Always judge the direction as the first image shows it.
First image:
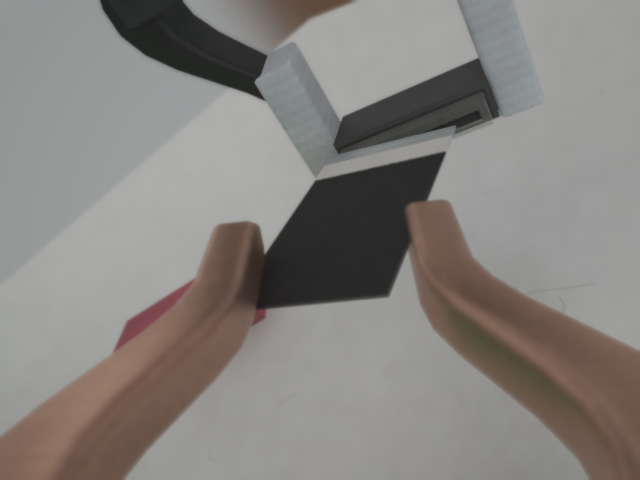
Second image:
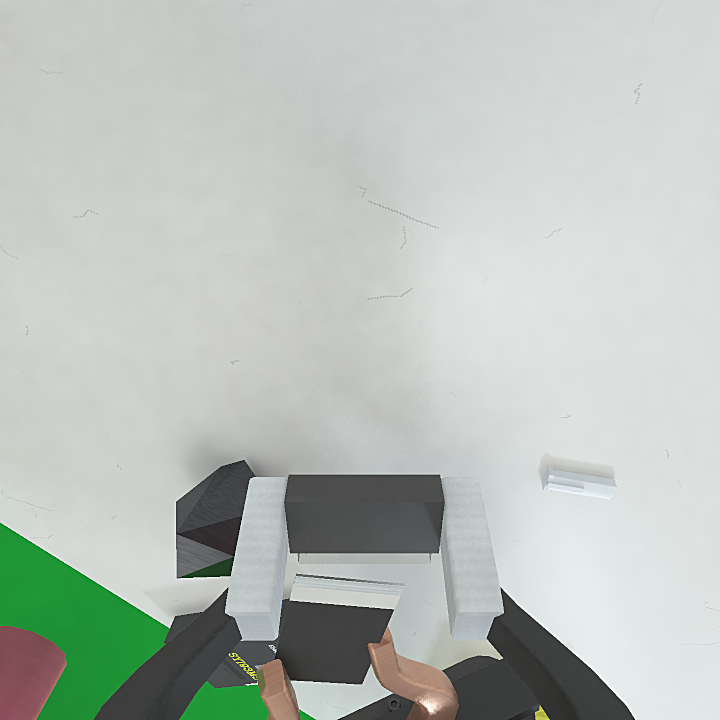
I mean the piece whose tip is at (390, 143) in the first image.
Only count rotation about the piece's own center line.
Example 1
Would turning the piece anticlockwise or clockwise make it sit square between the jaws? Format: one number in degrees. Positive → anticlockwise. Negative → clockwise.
-18
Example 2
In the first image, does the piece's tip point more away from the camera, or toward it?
Away
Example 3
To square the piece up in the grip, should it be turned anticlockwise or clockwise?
Clockwise
